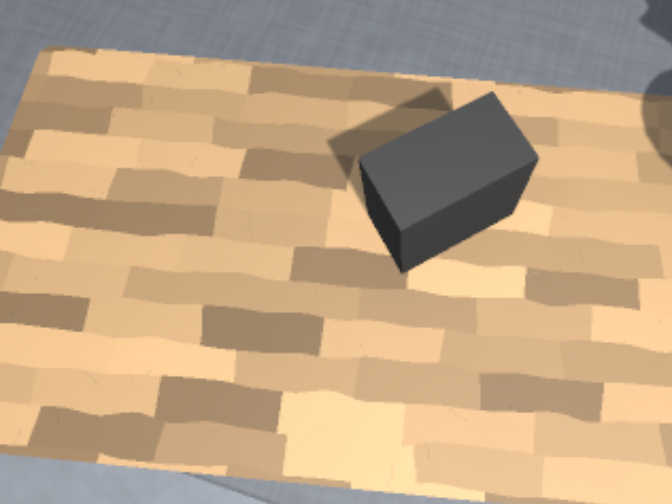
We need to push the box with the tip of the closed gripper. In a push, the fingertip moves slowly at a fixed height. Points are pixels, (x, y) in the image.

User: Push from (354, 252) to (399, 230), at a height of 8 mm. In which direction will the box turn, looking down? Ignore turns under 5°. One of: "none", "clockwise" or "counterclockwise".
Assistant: none

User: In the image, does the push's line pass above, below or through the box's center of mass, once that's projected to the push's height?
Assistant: Through it

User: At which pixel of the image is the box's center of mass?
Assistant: (444, 188)

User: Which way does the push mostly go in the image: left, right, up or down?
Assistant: right
